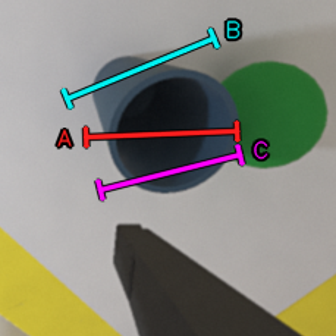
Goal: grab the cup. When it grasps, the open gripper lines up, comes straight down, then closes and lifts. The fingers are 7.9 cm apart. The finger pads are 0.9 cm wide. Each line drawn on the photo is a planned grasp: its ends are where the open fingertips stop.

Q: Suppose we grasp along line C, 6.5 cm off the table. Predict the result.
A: A finger catches its edge, and pushes it aside.
